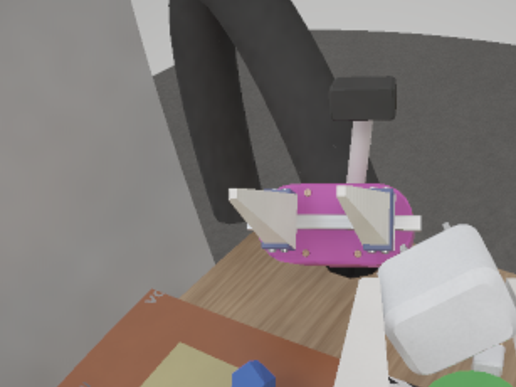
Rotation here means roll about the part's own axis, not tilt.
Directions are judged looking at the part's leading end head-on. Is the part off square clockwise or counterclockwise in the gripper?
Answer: Clockwise
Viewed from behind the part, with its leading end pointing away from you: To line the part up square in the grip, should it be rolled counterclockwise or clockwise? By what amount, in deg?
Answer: Clockwise, 31°
